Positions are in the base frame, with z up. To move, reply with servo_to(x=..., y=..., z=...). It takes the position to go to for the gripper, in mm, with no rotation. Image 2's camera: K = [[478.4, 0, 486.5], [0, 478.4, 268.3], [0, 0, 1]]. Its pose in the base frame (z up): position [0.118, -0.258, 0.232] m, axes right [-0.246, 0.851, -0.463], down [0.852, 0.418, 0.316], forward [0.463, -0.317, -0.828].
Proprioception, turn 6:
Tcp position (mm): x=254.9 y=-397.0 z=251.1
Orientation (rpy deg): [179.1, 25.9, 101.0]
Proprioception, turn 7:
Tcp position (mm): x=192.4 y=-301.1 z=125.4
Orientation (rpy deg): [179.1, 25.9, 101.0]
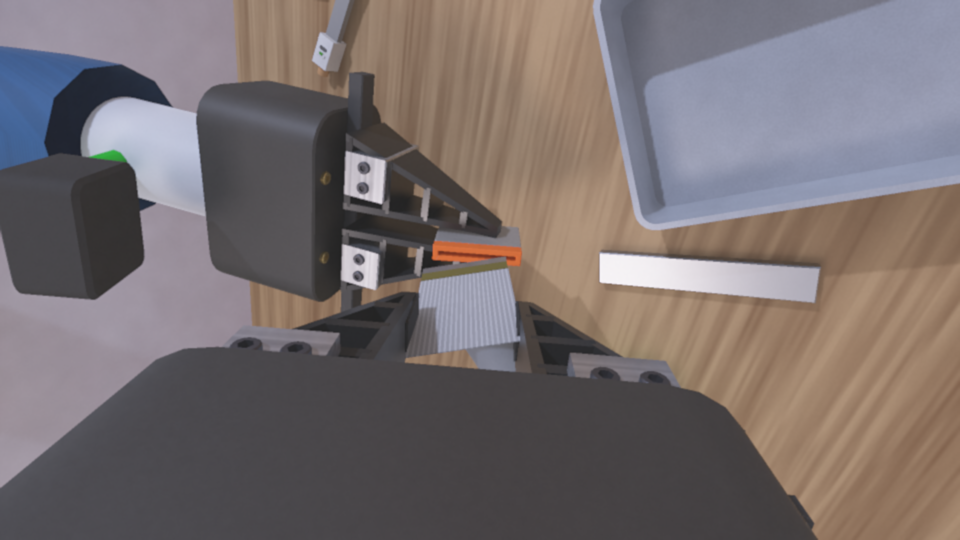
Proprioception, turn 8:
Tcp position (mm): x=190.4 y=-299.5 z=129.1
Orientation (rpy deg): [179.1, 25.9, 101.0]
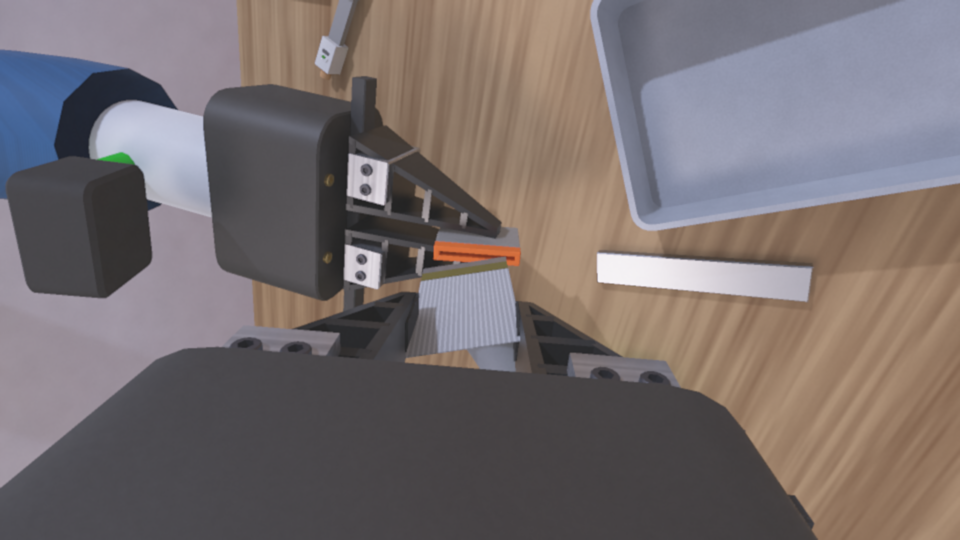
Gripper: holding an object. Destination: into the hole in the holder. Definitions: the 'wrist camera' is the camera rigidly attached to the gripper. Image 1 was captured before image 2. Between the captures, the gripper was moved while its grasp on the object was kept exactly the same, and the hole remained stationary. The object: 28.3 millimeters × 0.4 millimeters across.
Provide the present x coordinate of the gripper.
190.4

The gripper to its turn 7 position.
servo_to(x=192.4, y=-301.1, z=125.4)
